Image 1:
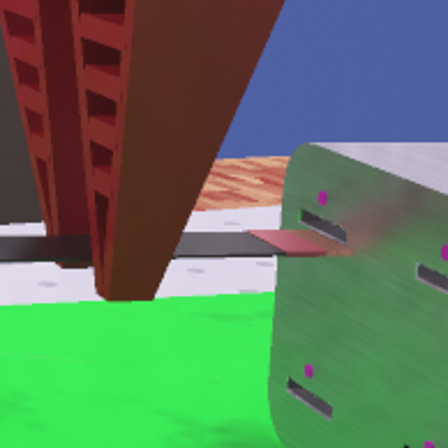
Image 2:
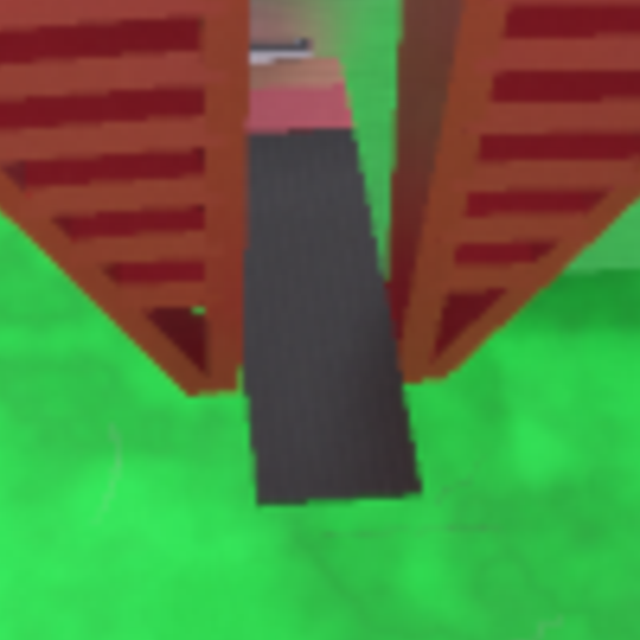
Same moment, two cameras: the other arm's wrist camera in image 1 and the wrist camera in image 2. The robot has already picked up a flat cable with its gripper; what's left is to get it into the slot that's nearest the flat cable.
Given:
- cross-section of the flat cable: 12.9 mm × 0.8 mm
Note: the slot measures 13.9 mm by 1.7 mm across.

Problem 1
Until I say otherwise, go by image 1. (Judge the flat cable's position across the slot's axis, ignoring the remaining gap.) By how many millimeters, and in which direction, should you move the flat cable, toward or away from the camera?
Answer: 3.0 mm away from the camera

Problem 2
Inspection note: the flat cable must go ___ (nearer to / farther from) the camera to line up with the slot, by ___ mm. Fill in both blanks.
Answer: Farther from, 3.0 mm

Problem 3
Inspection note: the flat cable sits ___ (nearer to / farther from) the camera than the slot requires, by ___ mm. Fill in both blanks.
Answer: Nearer to, 3.0 mm

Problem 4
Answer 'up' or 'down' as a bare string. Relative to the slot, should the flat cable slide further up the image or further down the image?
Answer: up

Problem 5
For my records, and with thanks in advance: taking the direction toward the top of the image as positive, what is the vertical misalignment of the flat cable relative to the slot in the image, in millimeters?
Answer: -2.3 mm

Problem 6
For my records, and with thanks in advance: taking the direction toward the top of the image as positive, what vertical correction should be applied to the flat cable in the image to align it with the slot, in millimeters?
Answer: +2.3 mm
